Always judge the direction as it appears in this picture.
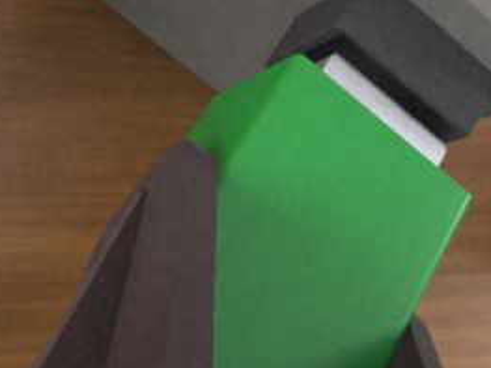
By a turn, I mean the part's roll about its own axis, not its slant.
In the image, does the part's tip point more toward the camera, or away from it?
away
